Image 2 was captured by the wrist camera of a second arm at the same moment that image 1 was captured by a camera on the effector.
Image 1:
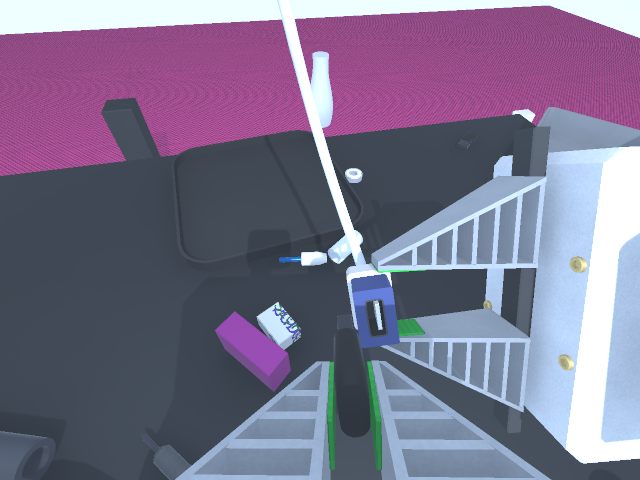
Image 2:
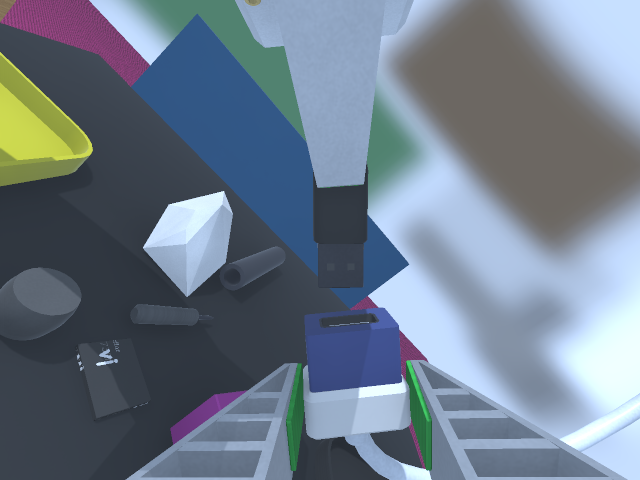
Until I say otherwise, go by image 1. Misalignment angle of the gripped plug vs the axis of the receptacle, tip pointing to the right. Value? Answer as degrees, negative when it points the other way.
-2
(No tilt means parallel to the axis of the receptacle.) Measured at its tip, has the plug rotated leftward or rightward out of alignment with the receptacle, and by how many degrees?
Leftward, 2°
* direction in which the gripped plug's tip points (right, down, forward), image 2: [0.00, 0.99, 0.12]
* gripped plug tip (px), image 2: (340, 285)
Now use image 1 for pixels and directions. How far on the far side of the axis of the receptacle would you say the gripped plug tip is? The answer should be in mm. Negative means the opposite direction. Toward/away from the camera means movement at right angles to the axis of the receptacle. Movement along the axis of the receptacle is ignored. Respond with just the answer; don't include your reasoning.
0.4
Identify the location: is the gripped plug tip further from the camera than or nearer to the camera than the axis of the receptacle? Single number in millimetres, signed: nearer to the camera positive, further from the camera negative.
-0.4
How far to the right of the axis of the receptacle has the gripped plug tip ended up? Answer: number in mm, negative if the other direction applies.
-10.5
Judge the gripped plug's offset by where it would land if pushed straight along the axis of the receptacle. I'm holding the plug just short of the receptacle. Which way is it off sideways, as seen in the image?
Left.
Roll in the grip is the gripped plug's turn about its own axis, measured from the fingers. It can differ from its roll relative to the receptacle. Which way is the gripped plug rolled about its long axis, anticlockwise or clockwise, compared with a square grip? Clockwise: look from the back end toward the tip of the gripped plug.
anticlockwise
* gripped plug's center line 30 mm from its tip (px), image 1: (351, 390)
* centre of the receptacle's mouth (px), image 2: (348, 320)
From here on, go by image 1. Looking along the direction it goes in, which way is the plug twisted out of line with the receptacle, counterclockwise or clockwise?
It's twisted 3° clockwise out of line.
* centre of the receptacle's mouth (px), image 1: (376, 318)
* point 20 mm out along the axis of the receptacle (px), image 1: (385, 352)
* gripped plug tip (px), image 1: (346, 331)
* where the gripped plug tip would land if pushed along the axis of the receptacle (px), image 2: (341, 306)
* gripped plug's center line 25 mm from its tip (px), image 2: (340, 192)
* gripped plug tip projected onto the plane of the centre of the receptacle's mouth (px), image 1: (345, 323)
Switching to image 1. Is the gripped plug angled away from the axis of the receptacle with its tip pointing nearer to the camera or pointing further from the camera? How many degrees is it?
further, 4 degrees
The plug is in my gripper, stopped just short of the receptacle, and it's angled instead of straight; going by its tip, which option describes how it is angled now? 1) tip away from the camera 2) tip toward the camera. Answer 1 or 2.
1
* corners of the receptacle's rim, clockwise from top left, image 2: (321, 318), (372, 313), (377, 321), (322, 327)
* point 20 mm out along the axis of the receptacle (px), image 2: (342, 237)
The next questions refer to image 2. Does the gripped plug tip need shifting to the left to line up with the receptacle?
no
